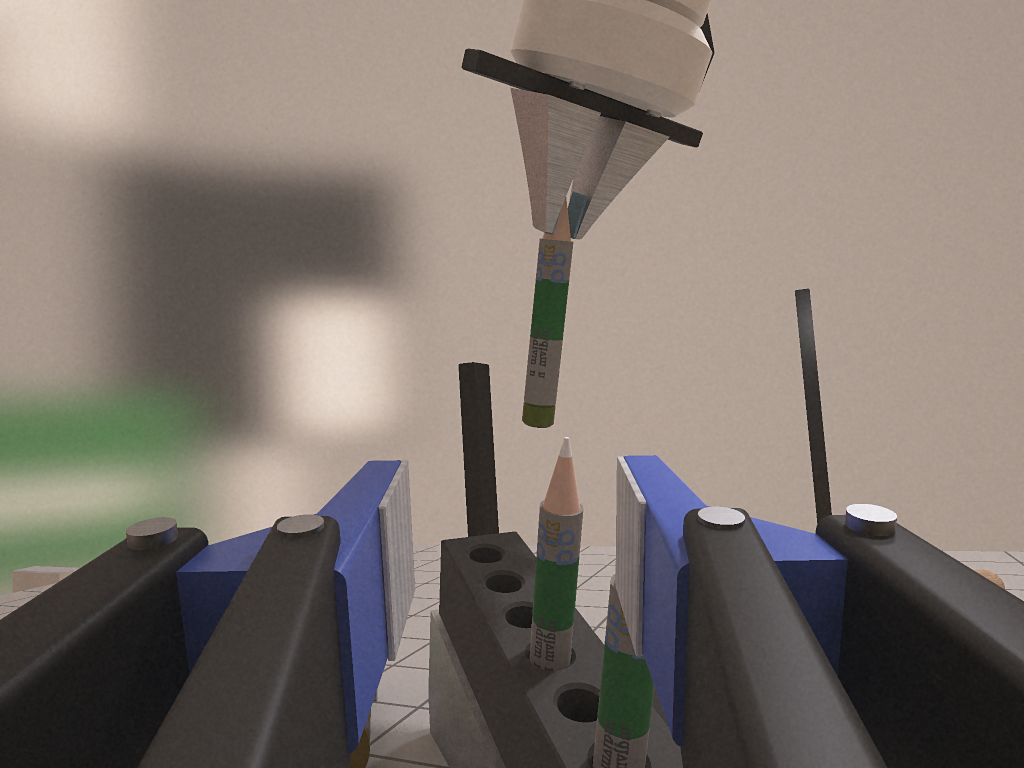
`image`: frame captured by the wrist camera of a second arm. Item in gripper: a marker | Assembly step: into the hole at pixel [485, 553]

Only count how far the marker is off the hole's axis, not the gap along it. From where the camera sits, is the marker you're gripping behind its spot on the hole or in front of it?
Behind

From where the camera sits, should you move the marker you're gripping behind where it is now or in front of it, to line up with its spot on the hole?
In front

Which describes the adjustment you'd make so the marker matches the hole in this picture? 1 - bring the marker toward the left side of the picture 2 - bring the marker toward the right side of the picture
1

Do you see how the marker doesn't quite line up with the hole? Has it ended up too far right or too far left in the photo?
It's ended up too far right.

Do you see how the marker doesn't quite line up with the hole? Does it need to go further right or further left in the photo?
It needs to go further left.

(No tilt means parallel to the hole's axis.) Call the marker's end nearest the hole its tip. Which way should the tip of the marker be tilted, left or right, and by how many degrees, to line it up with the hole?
Right, 2 degrees

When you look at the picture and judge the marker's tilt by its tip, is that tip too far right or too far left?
The tip is too far left.

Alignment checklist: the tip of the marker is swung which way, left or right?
left
